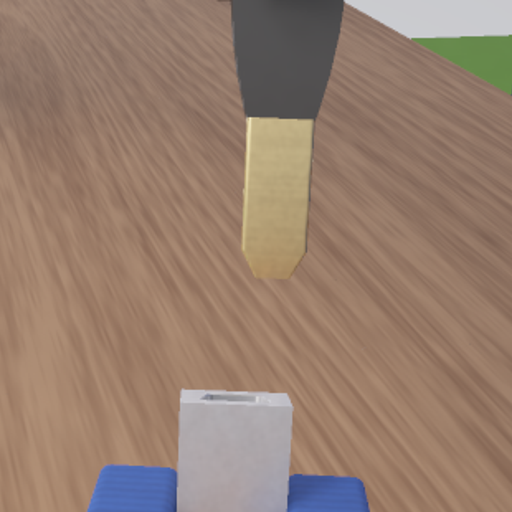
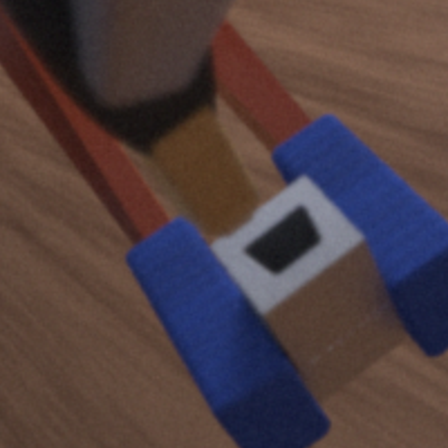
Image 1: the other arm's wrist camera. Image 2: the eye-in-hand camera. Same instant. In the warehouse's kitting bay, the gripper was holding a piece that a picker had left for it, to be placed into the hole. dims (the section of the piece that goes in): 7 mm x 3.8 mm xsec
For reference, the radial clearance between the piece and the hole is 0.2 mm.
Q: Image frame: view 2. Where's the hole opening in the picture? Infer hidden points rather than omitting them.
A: (284, 242)

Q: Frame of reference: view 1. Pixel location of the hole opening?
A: (235, 397)

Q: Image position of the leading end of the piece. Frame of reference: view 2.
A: (233, 220)

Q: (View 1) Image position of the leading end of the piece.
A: (271, 277)

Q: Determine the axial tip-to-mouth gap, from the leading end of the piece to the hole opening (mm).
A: 12.9 mm

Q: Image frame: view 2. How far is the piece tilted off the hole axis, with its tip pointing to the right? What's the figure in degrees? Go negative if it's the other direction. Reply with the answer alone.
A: 0

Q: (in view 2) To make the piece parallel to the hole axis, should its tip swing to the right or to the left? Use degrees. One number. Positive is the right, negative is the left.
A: 0

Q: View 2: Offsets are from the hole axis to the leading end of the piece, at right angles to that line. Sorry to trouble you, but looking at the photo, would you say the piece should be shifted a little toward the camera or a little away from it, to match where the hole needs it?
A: away

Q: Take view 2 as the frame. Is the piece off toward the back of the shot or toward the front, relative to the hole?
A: Toward the front

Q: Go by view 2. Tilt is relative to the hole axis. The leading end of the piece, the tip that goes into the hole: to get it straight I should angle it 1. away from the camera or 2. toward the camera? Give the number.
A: 1

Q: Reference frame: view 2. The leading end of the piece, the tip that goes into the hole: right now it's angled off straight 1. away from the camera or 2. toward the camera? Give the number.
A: 2

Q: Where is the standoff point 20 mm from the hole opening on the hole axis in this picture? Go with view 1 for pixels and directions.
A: (243, 208)

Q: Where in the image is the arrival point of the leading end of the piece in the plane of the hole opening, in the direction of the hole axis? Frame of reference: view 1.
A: (265, 395)

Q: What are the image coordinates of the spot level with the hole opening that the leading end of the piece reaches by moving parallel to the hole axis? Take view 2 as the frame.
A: (272, 283)

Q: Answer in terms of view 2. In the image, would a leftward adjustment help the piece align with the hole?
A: No

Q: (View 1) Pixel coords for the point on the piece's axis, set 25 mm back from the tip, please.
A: (284, 28)

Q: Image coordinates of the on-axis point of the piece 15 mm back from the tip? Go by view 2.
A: (172, 121)

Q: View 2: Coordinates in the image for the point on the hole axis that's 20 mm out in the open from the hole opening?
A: (224, 134)
